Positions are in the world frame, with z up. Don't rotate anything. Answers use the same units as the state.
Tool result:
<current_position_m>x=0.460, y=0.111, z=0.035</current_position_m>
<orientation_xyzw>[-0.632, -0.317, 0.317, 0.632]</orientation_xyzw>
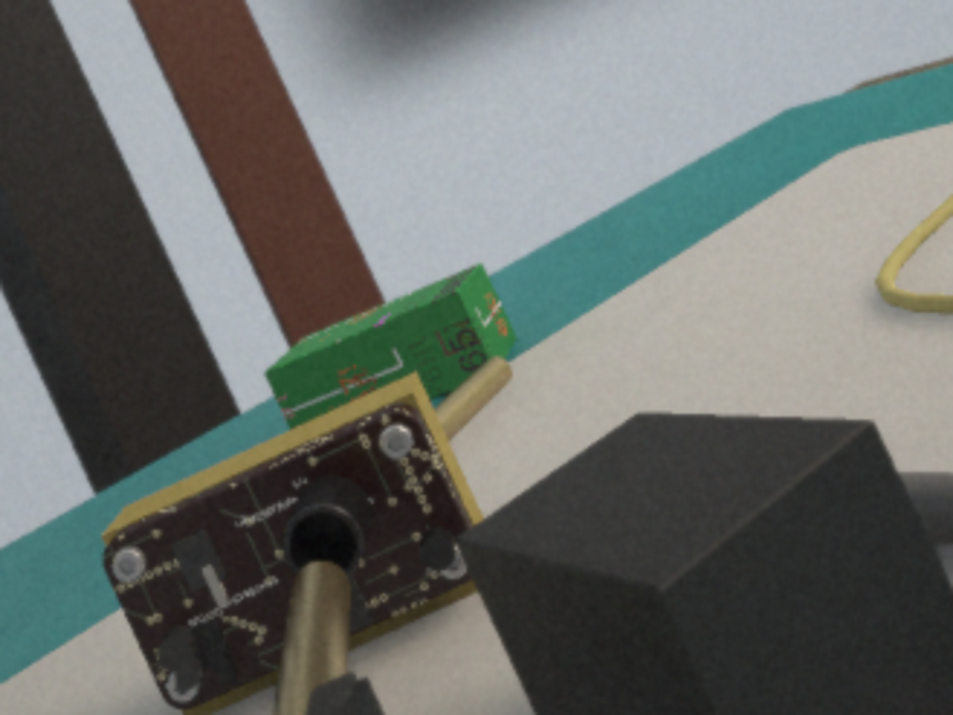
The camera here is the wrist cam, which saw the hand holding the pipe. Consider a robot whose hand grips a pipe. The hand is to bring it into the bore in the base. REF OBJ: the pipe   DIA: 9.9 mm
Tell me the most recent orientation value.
[-0.632, -0.317, 0.317, 0.632]
